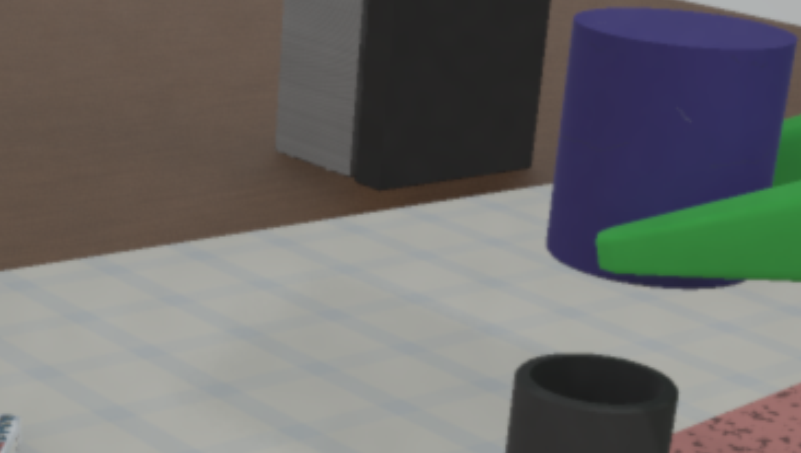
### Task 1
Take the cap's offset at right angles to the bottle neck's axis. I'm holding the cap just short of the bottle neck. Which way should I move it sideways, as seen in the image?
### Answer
Left.
